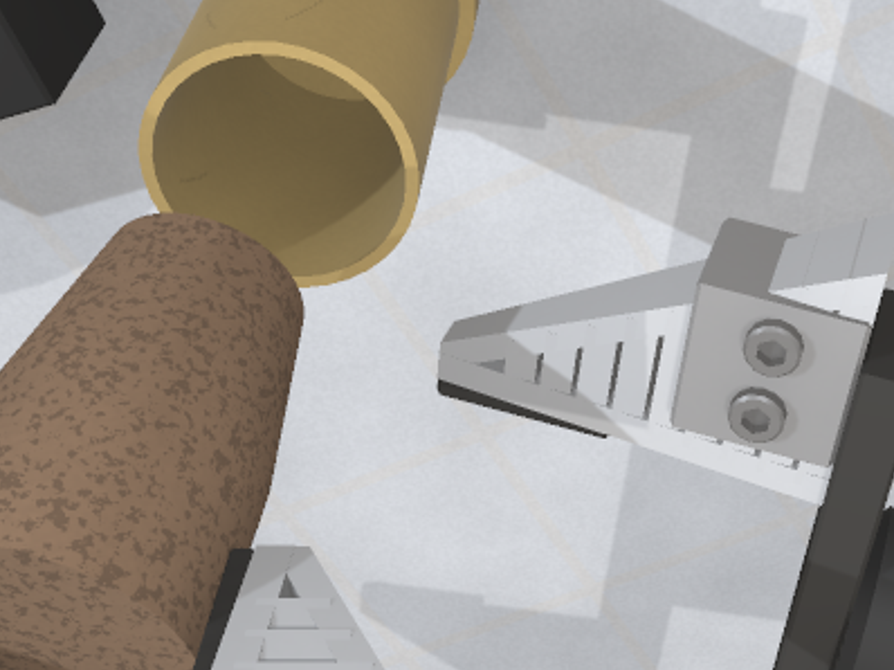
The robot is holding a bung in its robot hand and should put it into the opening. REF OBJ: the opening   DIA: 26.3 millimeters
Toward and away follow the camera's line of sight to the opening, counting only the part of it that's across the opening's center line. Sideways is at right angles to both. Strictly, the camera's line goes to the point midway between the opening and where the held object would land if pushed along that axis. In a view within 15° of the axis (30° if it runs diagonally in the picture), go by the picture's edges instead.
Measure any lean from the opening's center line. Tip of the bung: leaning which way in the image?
Right
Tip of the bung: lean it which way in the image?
Left
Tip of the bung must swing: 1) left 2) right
1
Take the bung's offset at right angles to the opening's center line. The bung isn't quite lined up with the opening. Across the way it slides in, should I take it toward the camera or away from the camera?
toward
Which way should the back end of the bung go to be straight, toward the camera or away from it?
Toward the camera, by 14°.
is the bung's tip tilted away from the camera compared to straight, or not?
no
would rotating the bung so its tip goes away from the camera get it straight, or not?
yes
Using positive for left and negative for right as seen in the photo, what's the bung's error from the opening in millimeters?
+2.6 mm
